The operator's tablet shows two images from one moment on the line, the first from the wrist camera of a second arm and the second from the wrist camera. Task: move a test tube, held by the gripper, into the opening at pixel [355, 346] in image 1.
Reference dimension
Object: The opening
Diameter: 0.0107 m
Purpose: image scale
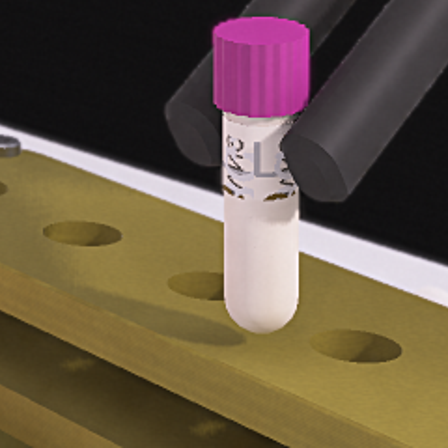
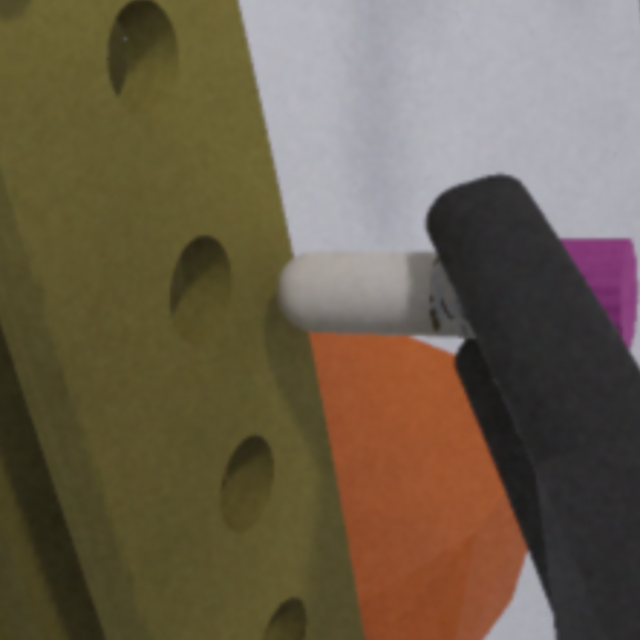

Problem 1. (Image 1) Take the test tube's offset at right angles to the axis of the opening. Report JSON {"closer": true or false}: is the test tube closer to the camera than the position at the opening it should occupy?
{"closer": true}
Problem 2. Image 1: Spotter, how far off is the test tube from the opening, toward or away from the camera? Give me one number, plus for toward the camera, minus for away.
+3.6 mm
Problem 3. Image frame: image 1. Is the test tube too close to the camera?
Yes.
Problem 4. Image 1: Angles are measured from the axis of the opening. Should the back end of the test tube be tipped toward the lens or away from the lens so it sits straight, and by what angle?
Away from the lens, 5.3°
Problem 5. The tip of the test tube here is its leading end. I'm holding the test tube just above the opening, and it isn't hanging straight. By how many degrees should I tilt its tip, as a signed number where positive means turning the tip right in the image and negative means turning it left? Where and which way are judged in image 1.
-3.3°
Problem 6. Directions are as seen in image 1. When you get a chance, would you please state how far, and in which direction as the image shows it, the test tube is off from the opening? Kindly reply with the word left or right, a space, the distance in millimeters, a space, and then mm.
left 10.9 mm
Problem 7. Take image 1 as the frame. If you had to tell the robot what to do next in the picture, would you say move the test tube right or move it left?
I'd say move it right.
